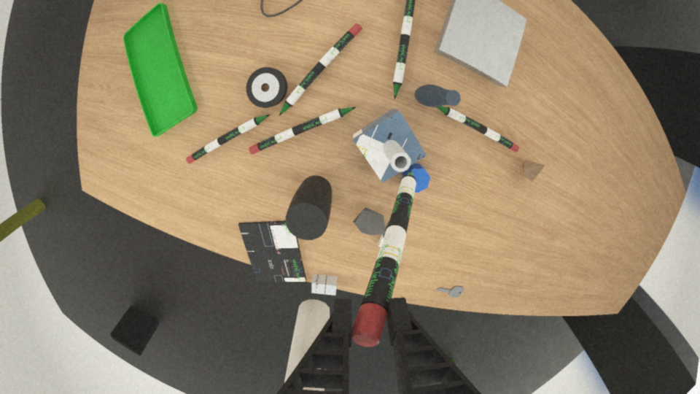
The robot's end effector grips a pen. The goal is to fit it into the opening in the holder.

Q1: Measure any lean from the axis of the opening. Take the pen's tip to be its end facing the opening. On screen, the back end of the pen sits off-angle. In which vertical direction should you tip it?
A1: Up
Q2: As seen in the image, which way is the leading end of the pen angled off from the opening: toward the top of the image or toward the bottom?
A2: top
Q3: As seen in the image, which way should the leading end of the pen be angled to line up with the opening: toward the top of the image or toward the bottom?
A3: bottom
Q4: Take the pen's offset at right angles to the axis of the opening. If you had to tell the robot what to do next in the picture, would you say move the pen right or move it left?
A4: I'd say move it left.
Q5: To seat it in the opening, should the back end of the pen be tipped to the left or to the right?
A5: right
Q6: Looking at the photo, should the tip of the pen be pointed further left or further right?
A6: It should be pointed further left.
